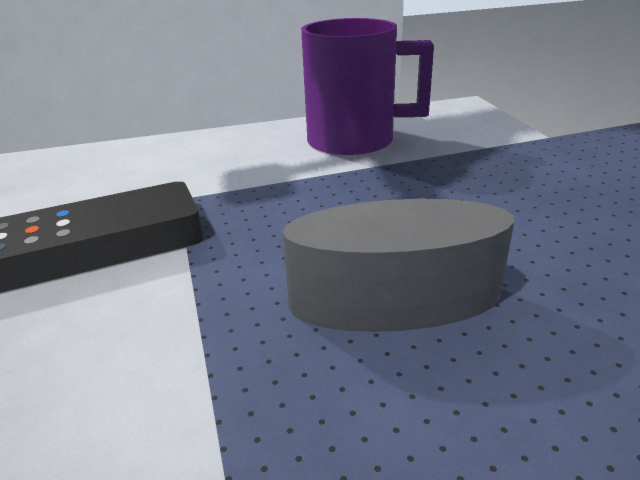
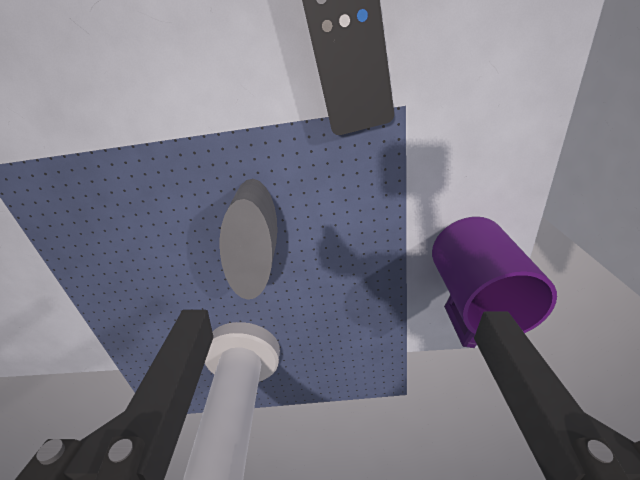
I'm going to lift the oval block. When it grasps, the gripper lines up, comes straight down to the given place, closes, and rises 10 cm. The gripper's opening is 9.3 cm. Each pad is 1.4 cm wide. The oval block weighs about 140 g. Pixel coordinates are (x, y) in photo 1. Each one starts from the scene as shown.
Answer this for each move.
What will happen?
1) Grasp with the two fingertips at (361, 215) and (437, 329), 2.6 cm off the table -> It's held firmly, and lifts cleanly.
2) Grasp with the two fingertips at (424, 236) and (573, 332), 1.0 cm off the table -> It slips out as the fingers close.
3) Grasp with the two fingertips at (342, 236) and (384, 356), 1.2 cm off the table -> It's held firmly, and lifts cleanly.
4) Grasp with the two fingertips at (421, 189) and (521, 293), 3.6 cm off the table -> It's held firmly, and lifts cleanly.
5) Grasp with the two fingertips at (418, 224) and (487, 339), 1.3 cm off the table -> It's held firmly, and lifts cleanly.
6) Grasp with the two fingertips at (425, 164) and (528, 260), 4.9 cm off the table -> The fingers miss it, and close on air.
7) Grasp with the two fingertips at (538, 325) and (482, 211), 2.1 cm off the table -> It slips out as the fingers close.
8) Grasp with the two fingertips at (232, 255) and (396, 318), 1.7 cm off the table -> It slips out as the fingers close.
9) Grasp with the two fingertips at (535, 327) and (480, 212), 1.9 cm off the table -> It slips out as the fingers close.
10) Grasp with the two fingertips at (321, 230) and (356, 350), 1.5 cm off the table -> It's held firmly, and lifts cleanly.
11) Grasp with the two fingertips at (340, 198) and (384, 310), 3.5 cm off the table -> It's held firmly, and lifts cleanly.
